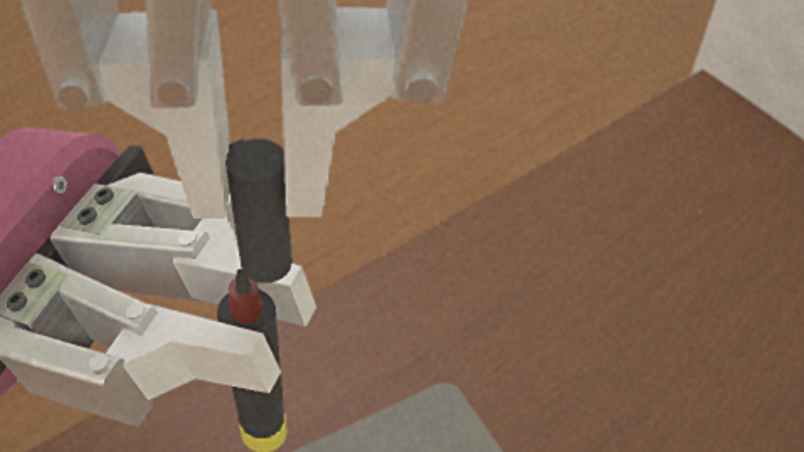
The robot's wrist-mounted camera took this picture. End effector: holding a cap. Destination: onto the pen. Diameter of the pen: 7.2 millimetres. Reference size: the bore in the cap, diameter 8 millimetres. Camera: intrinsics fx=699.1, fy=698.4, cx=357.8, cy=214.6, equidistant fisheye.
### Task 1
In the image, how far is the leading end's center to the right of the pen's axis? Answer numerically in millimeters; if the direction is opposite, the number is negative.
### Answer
5
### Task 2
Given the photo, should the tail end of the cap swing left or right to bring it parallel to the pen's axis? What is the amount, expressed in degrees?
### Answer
Right, 1 degree
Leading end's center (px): (266, 263)
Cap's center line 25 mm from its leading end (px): (257, 176)
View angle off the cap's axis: 39 degrees
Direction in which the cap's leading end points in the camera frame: [-0.03, 0.67, 0.74]
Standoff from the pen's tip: 2 mm
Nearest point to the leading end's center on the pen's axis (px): (240, 266)
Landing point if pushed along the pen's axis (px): (267, 269)
